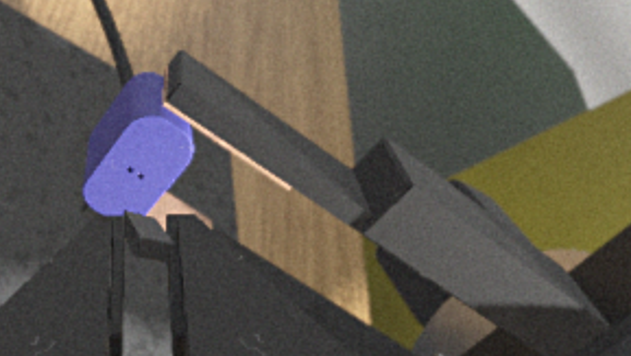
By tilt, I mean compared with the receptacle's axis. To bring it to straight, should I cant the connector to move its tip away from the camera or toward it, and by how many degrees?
Tip toward the camera, 18°
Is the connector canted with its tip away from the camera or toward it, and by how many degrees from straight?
Tip away from the camera, 18°
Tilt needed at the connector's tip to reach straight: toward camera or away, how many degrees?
Toward, 18°
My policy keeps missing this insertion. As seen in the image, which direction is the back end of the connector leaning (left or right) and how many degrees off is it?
Right, 9 degrees
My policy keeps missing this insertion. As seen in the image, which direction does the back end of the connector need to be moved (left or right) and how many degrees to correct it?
Left, 9 degrees
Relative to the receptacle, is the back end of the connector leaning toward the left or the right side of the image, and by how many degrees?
Toward the right side, 9 degrees
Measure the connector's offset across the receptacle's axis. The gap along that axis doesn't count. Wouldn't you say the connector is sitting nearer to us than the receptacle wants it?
No
